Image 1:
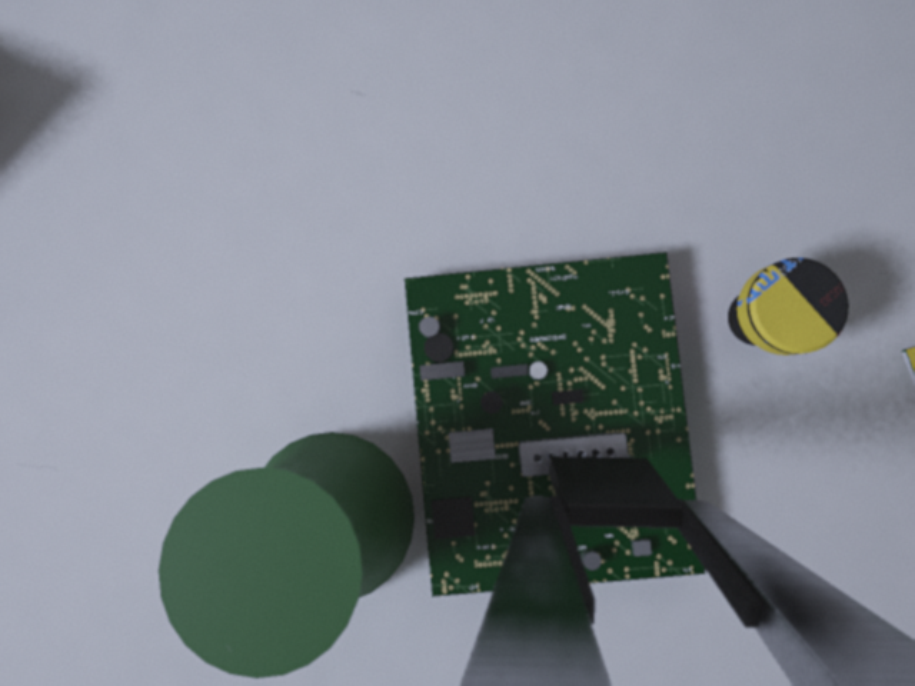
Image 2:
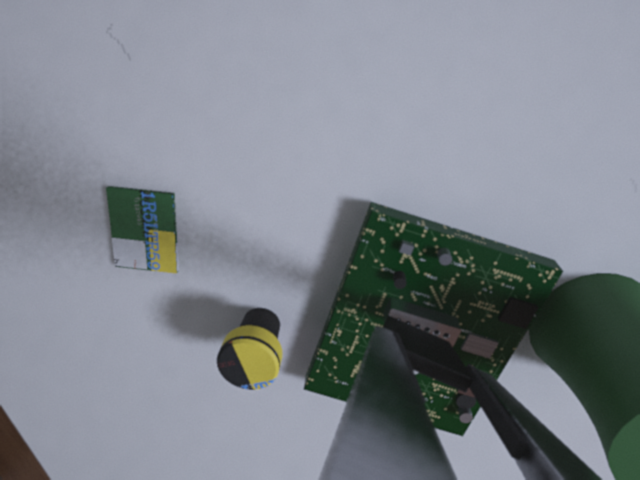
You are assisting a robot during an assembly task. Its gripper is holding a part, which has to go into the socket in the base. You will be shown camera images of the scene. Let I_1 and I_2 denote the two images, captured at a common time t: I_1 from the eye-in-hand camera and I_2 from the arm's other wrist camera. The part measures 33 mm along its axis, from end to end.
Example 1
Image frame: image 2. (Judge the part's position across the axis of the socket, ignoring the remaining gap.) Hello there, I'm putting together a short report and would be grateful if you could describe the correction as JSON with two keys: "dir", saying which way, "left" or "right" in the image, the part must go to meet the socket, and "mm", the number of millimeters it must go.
{"dir": "right", "mm": 3}
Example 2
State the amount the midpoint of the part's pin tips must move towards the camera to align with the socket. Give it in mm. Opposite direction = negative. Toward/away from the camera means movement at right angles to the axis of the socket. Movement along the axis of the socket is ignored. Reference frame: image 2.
-2
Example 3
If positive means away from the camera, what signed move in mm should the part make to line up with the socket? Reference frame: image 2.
+2 mm
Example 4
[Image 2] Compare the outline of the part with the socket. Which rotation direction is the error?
Clockwise
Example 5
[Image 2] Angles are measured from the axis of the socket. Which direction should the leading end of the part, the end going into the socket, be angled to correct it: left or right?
right
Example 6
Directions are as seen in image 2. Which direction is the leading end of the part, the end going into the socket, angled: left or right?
left
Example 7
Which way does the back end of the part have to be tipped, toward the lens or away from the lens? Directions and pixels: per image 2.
Away from the lens
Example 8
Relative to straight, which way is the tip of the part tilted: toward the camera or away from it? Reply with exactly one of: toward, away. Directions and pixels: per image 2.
away
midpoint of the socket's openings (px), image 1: [574, 455]
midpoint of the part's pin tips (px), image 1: [592, 456]
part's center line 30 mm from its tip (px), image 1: [620, 509]
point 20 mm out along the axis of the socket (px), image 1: [586, 463]
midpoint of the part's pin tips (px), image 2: [412, 326]
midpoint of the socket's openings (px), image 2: [422, 328]
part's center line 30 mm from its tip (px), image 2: [431, 365]
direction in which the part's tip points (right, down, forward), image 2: [0.01, -0.18, 0.98]
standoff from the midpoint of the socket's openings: 2 mm
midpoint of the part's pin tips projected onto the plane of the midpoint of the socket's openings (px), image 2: [411, 323]
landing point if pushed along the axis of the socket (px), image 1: [591, 455]
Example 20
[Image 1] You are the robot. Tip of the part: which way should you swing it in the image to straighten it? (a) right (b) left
a
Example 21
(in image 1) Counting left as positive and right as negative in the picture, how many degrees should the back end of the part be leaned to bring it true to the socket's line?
2°
